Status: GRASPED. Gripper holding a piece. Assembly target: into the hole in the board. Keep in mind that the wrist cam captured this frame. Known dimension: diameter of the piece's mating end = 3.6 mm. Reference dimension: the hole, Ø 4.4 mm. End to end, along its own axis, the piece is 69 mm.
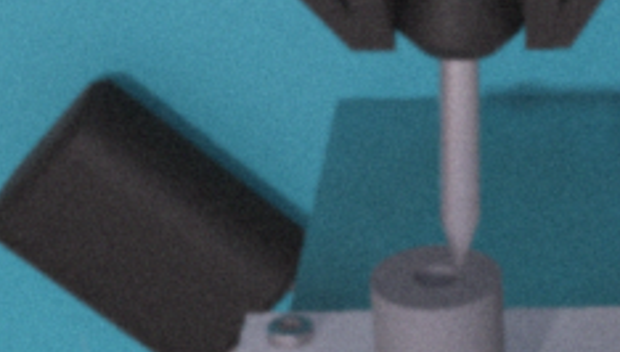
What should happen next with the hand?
Swing the piece's rear end 2 degrees left, pivoting on its leading end. Move the piece 2.2 mm left and 1.6 mm farther from the camera. Then push it straight in.

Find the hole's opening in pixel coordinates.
x=436, y=276

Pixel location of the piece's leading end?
x=459, y=267

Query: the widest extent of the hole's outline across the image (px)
46

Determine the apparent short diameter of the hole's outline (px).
22

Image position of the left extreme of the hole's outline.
x=413, y=277

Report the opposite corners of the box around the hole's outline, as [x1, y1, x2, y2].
[413, 265, 458, 288]

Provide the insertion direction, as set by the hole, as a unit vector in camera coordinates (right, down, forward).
[0.02, 0.84, 0.54]

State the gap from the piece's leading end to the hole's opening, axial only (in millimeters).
1.8

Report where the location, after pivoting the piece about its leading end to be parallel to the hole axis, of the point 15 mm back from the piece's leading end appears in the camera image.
x=452, y=121
